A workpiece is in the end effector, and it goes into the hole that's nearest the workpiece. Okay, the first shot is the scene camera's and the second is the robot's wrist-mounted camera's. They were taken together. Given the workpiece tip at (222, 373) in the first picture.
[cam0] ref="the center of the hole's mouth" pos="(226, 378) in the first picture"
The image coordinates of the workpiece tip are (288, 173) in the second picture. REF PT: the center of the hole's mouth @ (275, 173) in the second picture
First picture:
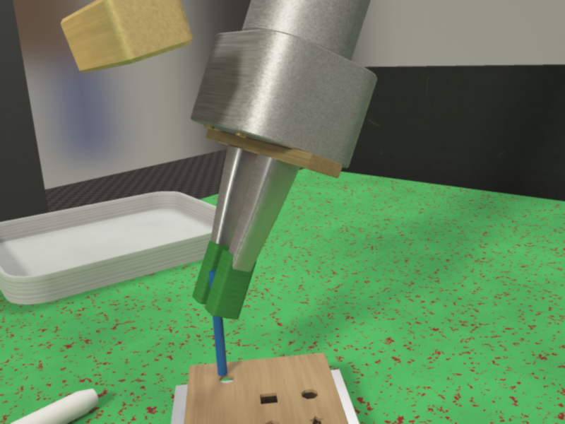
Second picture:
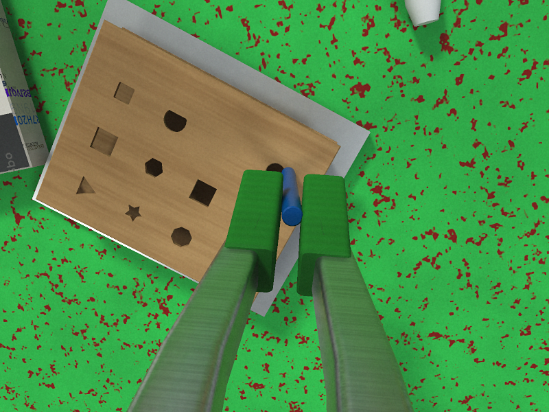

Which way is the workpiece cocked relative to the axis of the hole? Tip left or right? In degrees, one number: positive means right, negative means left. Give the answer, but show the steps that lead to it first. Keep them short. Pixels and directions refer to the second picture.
Tip at (288, 173)
50 mm back along its center line: (292, 213)
If it were straight, that would be at (281, 208)
The difference has a component of 10.5 px right
At about 4.25 px/mm, that's 10.5 / 4.25 = 2.5 mm
Its back end leans asin(2.5 / 50) = 3° that way, so its tip points left
=> -3
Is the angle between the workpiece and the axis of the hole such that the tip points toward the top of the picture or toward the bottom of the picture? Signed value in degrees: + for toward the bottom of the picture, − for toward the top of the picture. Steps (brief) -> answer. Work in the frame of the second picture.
Tip at (288, 173)
50 mm back along its center line: (292, 213)
If it were straight, that would be at (281, 208)
The difference has a component of 4.6 px toward the bottom of the picture
At about 4.13 px/mm, that's 4.6 / 4.13 = 1.1 mm
Its back end leans asin(1.1 / 50) = 1° that way, so its tip points toward the top of the picture
=> -1
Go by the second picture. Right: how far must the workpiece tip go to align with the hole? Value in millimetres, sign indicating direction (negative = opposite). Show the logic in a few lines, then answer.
Tip at (288, 173), hole at (275, 173)
Gap along the axis ≈ 0.3 mm
Pushed straight in, it lands at (288, 173)
Its miss has a component of 13.1 px right
Scale that way ≈ 2.86 px/mm
Offset = 13.1 / 2.86 = 4.6 mm
=> -4.6
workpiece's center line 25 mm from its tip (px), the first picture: (218, 326)
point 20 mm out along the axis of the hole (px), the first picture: (223, 341)
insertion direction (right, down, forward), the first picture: [0.05, 0.96, 0.28]
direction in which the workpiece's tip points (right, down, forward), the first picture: [0.06, 0.97, 0.23]
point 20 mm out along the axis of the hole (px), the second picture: (271, 183)
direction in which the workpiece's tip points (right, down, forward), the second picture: [0.02, -0.26, 0.97]
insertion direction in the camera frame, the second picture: [0.07, -0.23, 0.97]
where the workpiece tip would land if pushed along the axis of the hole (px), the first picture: (222, 374)
